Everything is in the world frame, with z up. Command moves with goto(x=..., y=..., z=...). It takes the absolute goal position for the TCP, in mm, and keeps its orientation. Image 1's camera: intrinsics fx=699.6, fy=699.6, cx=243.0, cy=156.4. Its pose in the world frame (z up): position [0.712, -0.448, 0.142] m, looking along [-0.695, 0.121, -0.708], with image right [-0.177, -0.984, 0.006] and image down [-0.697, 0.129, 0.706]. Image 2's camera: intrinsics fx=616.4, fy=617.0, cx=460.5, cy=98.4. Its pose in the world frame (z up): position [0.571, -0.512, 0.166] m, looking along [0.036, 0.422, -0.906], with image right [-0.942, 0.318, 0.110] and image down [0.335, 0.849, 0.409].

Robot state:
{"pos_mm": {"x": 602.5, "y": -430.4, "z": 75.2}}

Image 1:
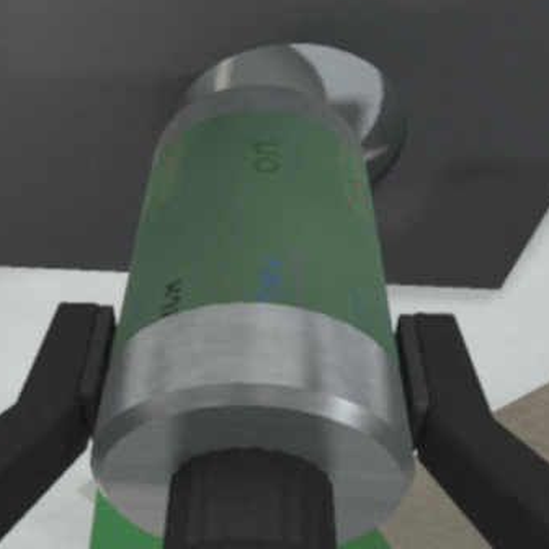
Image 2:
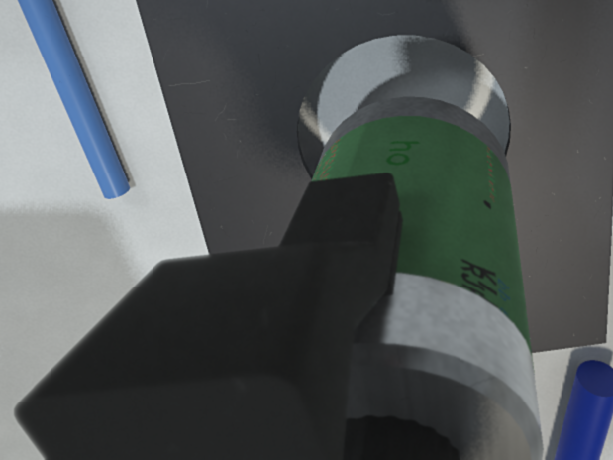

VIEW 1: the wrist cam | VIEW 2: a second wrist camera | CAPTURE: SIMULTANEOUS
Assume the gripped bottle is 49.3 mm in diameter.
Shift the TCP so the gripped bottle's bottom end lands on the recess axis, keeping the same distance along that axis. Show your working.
Now at {"x": 602.5, "y": -430.4, "z": 75.2}
Move by {"x": -0.6, "y": -7.5, "z": 0.0}
x: 602.5 - 0.6 = 601.9
y: -430.4 - 7.5 = -437.9
z: 75.2 + 0.0 = 75.2
So: goto(x=601.9, y=-437.9, z=75.2)
